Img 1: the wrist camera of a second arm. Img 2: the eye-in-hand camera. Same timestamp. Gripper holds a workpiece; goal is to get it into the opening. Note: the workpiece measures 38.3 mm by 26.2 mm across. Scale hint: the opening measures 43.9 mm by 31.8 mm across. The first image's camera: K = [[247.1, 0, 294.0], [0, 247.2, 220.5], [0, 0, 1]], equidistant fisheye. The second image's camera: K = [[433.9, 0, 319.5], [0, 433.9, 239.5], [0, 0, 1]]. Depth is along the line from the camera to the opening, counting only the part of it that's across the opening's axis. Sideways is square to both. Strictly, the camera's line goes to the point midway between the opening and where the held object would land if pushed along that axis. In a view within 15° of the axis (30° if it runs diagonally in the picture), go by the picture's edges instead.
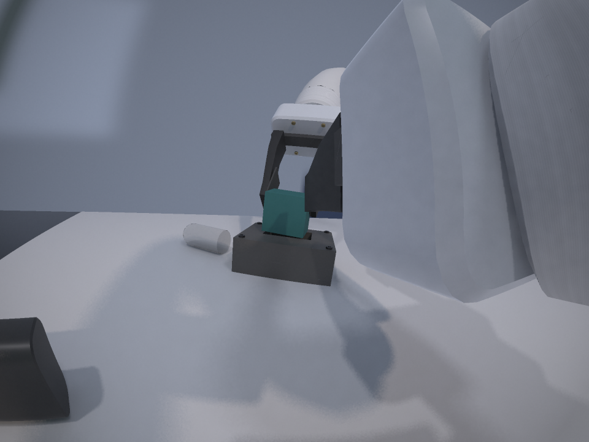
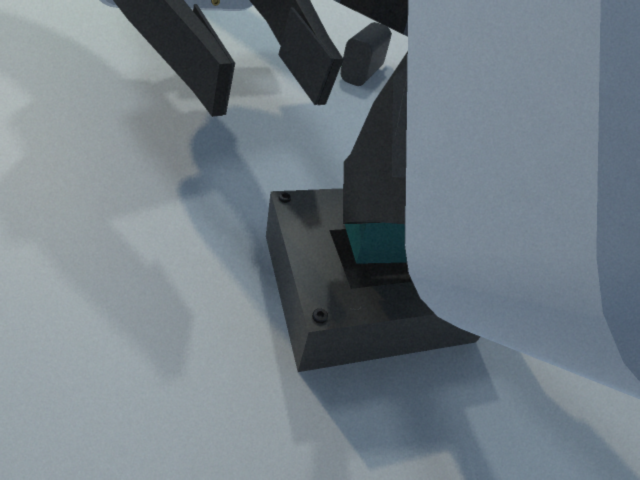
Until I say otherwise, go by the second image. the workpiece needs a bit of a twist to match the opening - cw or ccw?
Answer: ccw

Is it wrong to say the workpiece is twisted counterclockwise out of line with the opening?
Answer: Yes

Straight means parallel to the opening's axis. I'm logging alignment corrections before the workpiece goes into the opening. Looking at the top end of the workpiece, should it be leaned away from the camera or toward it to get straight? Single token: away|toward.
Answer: toward

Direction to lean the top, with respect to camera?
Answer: Toward the camera.

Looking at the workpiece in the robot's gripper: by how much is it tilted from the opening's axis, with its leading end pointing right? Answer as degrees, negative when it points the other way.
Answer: 4

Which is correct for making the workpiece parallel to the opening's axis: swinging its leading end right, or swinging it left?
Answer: left

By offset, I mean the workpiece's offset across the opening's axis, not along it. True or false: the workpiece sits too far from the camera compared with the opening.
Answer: True

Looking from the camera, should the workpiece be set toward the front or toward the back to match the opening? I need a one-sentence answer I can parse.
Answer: It should be set toward the front.
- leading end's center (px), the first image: (285, 230)
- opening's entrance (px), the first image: (288, 233)
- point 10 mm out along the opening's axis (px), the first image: (289, 223)
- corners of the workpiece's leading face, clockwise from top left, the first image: (261, 230), (270, 223), (307, 230), (302, 238)
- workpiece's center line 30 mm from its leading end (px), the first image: (289, 199)
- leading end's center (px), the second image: (393, 241)
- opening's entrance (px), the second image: (388, 253)
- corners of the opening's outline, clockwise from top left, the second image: (329, 230), (419, 223), (449, 277), (350, 288)
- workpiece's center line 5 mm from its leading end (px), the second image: (395, 232)
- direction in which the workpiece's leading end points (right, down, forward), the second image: [-0.12, 0.74, 0.66]
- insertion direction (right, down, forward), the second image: [-0.16, 0.68, 0.71]
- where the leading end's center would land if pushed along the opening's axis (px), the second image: (391, 245)
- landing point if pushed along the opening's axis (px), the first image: (285, 233)

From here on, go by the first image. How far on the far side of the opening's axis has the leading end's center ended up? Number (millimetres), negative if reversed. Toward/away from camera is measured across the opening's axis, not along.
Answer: -4
